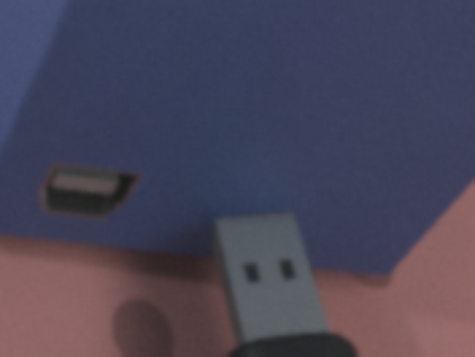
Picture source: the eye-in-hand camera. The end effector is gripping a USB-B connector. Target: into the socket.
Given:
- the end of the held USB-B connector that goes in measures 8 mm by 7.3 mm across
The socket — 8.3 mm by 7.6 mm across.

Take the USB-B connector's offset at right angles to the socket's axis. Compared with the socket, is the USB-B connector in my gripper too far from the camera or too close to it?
It's too far from the camera.

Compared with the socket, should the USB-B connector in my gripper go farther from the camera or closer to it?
It should go closer to the camera.

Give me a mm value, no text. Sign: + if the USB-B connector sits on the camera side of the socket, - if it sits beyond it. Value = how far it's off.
-11

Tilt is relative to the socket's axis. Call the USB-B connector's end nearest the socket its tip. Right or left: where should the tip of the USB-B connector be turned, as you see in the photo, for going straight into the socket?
right

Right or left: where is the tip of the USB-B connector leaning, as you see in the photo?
left

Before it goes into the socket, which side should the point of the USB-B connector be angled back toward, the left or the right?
It should be angled back toward the right.

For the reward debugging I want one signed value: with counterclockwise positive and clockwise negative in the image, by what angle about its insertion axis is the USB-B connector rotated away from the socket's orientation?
15.8°

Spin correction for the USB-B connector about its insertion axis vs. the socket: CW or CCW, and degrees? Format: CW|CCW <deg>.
CW 15.8

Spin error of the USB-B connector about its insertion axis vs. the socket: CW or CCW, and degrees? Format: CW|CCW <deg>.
CCW 15.8

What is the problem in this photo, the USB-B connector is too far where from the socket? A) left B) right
B

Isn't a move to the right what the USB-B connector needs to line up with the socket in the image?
No

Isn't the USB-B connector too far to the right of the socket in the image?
Yes
